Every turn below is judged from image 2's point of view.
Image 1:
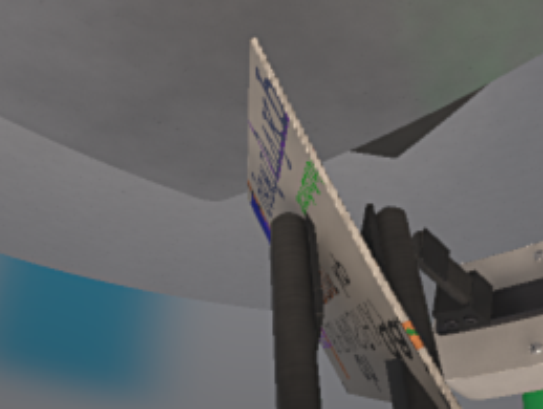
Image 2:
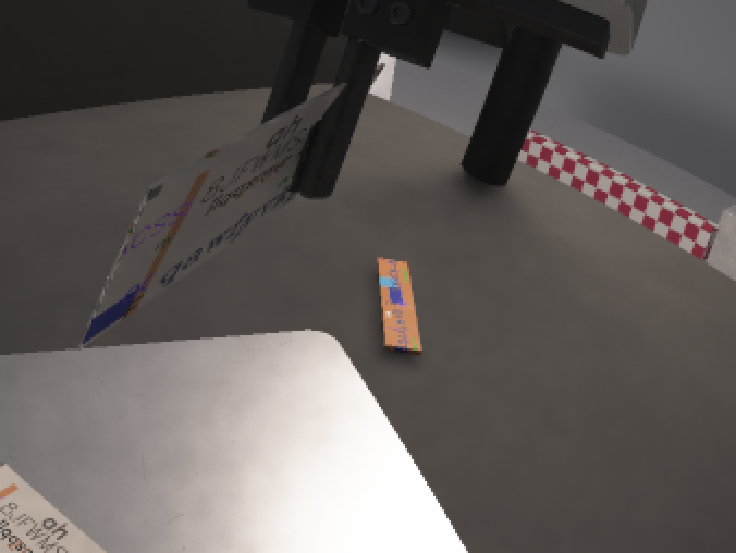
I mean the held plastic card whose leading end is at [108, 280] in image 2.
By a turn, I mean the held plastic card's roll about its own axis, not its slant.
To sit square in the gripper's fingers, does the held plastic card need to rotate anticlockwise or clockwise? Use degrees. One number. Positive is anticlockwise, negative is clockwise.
23
